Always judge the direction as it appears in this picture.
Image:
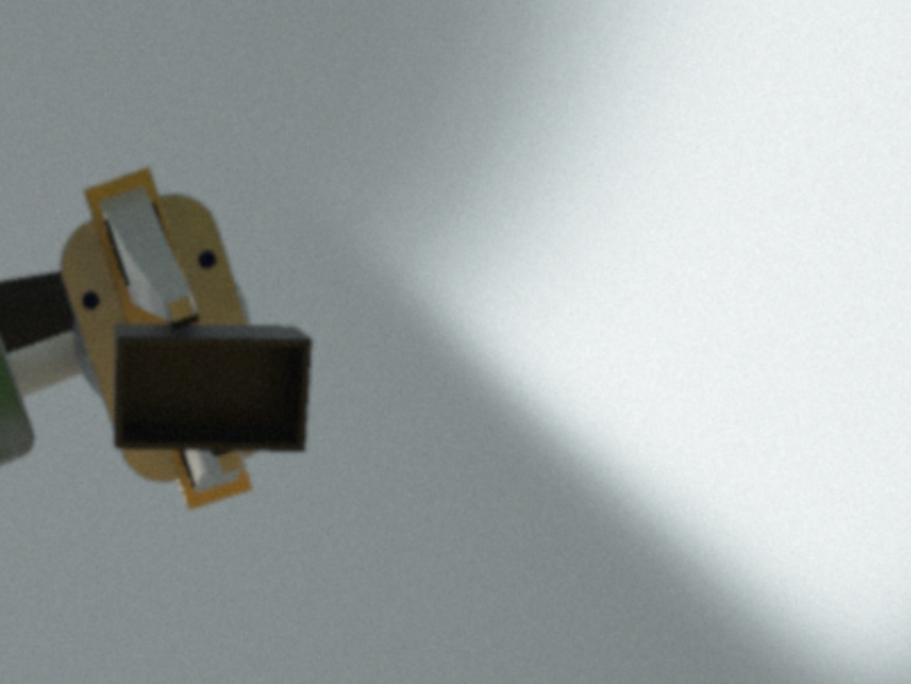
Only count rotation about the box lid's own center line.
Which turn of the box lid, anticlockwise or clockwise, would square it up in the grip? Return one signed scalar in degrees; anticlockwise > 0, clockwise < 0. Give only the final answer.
20
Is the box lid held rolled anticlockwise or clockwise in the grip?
Clockwise
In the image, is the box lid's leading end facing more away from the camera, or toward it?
Toward
